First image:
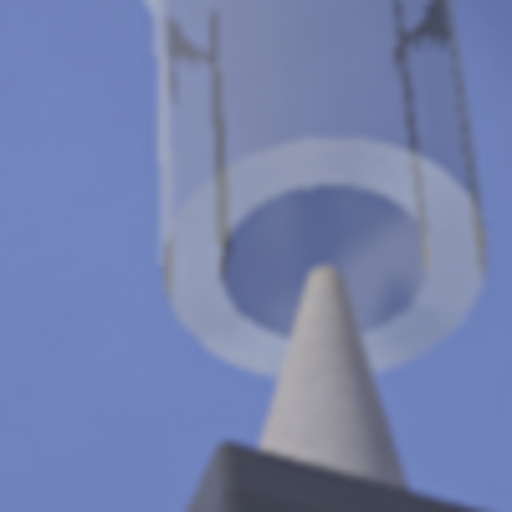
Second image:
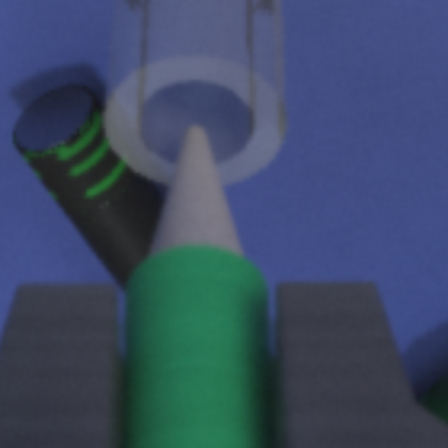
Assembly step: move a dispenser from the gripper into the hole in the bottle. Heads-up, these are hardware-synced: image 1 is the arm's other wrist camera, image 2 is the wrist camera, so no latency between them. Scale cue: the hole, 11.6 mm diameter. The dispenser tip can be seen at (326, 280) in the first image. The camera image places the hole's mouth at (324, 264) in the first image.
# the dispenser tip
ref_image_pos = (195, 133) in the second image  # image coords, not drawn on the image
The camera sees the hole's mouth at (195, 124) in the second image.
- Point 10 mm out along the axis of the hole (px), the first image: (335, 392)
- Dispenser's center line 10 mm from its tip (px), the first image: (327, 403)
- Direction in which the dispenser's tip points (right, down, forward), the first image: [0.04, -0.73, 0.69]
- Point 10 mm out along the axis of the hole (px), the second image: (193, 197)
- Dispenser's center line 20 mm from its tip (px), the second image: (196, 278)
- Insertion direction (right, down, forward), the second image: [0.06, -0.77, 0.64]
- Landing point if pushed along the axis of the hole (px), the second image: (195, 124)
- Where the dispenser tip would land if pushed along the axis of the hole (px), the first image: (325, 264)
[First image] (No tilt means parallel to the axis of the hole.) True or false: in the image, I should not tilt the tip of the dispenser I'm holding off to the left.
False
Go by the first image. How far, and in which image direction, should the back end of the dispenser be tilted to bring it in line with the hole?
2.6° to the right
